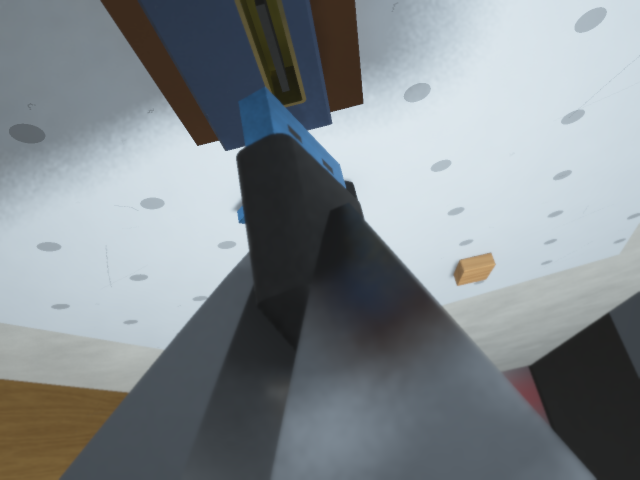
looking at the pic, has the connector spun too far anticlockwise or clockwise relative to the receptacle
anticlockwise

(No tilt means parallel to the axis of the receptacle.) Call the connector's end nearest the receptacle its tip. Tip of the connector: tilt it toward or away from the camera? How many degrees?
Toward, 2.2°

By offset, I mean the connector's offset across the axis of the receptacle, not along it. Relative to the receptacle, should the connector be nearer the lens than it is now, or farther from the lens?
Nearer

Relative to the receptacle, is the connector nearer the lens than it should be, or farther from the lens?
Farther

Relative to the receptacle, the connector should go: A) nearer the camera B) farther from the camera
A
